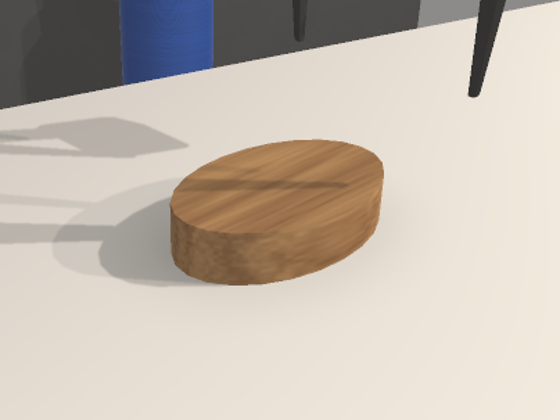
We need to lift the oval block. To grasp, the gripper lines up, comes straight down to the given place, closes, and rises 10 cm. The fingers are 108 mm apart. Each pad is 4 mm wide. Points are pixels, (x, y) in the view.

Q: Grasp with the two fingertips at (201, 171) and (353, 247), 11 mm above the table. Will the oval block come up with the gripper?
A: Yes.
